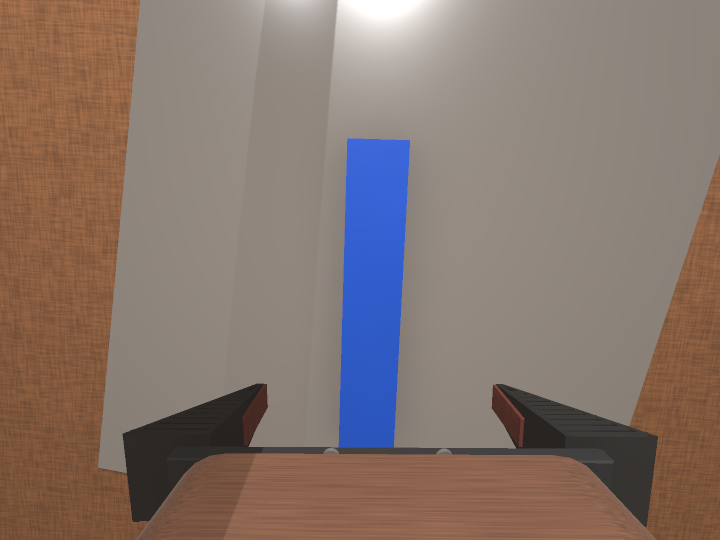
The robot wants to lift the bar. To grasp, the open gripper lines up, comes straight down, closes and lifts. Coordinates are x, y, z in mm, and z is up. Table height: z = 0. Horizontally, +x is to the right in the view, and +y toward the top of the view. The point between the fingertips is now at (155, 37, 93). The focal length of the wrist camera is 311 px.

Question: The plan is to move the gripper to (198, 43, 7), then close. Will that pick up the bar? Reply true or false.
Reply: false

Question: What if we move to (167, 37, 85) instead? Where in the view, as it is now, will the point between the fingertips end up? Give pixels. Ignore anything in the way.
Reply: (401, 388)

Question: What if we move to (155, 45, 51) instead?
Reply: (376, 346)
